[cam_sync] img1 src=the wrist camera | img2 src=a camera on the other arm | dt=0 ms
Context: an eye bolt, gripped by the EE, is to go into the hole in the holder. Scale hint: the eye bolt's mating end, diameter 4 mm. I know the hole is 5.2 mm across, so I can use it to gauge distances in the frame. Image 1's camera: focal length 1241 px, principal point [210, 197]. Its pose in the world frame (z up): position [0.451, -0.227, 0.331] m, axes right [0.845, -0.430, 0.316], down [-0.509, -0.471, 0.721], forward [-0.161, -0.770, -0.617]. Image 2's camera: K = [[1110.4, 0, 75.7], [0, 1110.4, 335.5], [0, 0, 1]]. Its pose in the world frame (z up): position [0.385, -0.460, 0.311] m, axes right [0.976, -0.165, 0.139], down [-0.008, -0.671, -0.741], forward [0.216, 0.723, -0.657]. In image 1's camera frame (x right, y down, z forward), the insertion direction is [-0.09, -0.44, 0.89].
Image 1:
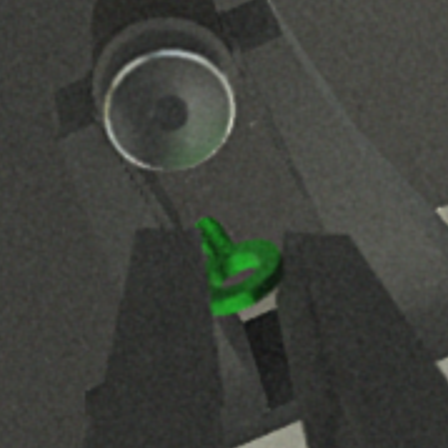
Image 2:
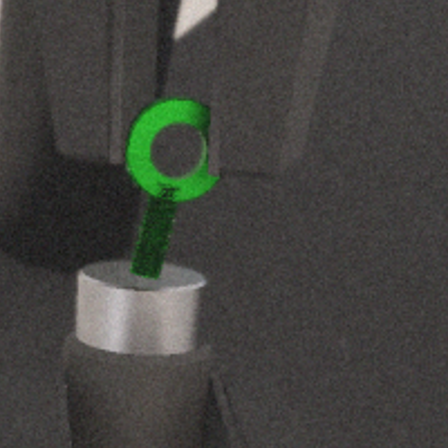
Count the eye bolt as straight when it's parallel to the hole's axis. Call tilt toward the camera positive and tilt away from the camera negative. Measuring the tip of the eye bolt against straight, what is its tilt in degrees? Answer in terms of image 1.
-2.2°
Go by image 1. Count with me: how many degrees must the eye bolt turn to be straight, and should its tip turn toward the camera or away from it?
2.2 degrees, toward the camera.
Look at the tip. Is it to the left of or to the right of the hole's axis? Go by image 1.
Right
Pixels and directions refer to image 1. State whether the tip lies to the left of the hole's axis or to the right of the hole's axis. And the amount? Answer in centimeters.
Right, 0.21 cm
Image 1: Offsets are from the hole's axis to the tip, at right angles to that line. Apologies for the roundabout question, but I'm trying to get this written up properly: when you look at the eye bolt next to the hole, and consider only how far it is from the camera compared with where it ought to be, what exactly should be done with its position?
Move it closer to the camera
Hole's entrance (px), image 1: [169, 113]
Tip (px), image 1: [207, 229]
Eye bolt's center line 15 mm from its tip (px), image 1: [237, 275]
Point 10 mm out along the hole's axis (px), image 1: [175, 143]
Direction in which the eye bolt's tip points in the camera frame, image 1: [-0.26, -0.37, 0.89]
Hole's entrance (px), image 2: [142, 273]
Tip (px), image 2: [144, 274]
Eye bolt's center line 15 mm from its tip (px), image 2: [175, 152]
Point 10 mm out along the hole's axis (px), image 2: [147, 200]
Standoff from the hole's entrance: 0.35 cm
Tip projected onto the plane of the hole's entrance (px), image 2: [142, 302]
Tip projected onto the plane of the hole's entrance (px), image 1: [205, 218]
